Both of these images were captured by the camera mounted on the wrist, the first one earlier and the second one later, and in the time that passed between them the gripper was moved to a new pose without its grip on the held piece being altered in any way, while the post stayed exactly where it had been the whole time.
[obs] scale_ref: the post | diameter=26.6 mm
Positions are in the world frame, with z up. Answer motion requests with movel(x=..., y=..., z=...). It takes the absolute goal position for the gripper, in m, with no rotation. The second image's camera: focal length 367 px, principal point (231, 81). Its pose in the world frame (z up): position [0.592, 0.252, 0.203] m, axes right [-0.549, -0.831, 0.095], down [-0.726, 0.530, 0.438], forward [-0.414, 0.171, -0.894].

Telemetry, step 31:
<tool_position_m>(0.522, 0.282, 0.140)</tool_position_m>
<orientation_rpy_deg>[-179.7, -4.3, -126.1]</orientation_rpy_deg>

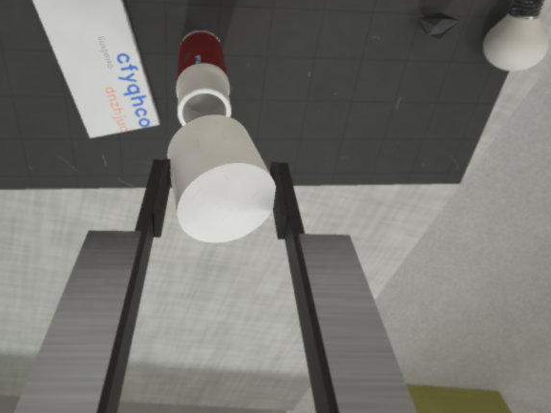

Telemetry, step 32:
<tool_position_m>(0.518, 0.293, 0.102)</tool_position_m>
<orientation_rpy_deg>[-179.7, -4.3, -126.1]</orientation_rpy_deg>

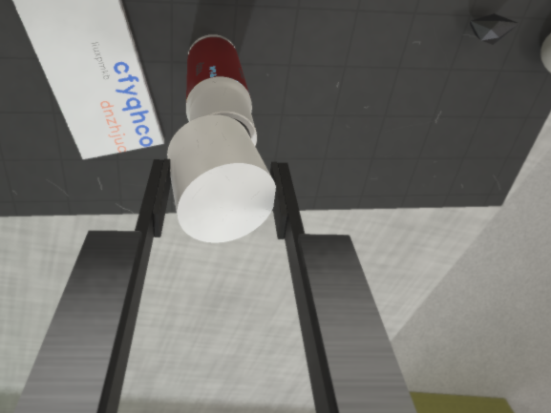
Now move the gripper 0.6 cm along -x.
movel(x=0.512, y=0.293, z=0.102)
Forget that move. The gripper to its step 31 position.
movel(x=0.522, y=0.282, z=0.140)
